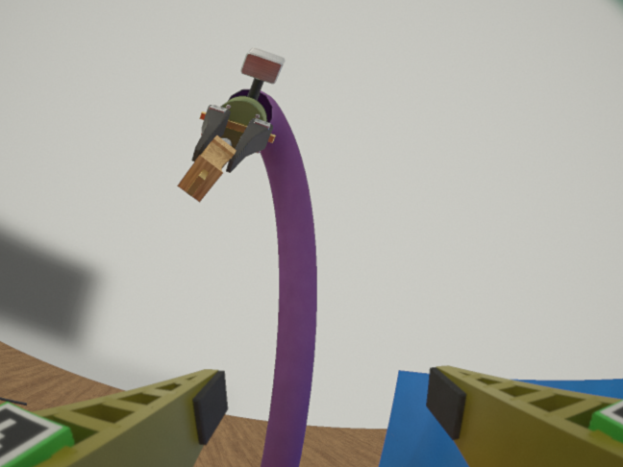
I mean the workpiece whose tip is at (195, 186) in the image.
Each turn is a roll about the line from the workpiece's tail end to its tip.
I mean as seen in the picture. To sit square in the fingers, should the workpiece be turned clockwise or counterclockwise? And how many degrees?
Counterclockwise, 20.9°

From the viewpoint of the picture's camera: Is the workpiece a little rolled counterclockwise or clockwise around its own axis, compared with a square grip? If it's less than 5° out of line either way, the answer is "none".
Clockwise

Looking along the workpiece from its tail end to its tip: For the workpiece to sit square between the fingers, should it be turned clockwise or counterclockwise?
Clockwise

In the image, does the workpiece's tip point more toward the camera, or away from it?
Toward
